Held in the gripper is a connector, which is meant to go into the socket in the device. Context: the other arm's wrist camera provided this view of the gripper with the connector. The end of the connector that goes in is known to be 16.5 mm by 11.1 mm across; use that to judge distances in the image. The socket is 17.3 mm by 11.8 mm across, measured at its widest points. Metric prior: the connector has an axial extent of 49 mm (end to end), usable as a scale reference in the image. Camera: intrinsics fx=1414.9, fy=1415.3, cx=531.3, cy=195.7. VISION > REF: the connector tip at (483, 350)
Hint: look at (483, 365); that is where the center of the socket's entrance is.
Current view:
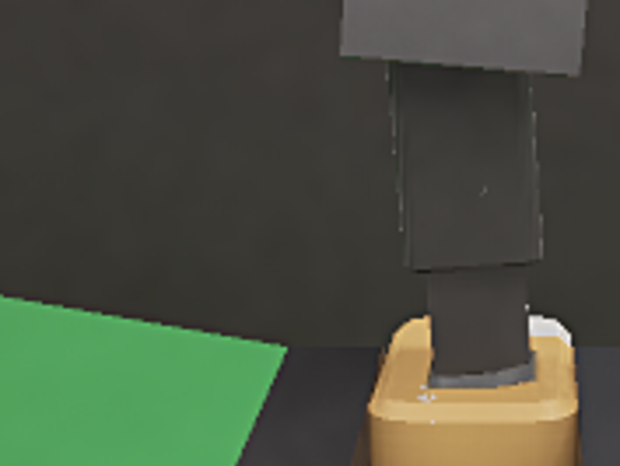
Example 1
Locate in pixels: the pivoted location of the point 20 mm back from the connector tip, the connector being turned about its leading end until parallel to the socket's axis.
(482, 184)
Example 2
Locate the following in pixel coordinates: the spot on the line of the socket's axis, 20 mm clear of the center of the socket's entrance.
(482, 200)
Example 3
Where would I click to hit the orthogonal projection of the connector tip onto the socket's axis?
(483, 350)
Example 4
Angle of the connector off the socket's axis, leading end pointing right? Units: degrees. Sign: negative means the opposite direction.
4
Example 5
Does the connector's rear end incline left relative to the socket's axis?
yes
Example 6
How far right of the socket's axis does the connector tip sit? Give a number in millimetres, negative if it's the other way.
0.0
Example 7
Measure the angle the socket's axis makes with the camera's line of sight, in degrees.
73
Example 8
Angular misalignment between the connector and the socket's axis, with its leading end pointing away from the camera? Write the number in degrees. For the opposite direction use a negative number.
3
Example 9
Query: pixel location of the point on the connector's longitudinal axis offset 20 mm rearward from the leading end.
(470, 186)
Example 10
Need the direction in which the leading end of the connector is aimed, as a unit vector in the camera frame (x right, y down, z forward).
[0.07, 0.97, 0.22]
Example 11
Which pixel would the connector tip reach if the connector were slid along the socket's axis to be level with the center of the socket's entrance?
(484, 366)
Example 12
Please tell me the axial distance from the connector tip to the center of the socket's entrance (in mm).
1.9
